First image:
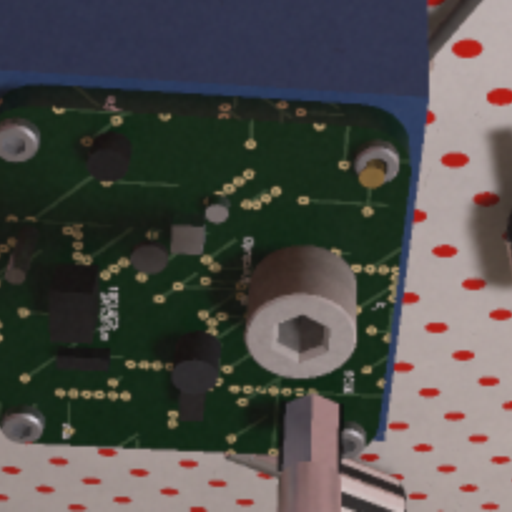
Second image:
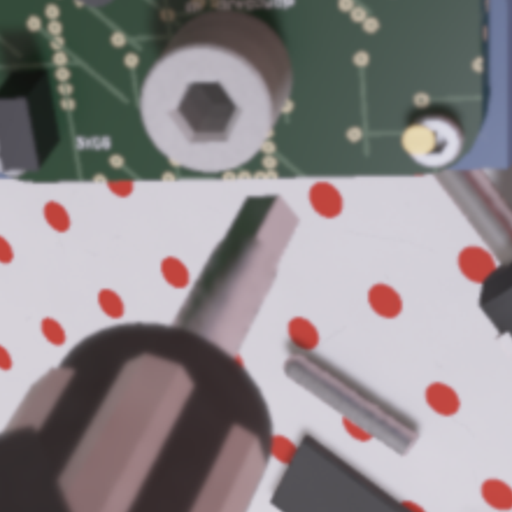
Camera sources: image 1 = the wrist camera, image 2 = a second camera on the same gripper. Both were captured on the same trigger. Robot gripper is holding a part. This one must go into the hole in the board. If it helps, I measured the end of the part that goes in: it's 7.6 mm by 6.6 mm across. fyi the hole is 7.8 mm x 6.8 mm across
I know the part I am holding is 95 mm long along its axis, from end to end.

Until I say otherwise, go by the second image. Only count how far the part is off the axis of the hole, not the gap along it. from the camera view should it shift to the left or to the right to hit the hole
to the left
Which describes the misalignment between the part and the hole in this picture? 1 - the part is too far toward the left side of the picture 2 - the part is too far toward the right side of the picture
2
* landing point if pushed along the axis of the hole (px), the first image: (317, 262)
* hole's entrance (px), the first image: (300, 338)
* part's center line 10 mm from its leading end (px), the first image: (309, 483)
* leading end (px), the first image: (311, 411)
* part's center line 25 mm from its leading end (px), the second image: (203, 340)
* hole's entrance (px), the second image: (204, 110)
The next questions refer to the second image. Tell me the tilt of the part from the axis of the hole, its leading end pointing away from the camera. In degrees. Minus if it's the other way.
0
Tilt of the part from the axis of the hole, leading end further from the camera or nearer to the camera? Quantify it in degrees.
0°
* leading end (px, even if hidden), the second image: (268, 219)
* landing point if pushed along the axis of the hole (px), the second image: (323, 116)
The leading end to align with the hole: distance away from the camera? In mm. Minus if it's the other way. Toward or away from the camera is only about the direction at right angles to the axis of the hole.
7
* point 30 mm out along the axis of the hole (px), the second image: (128, 230)
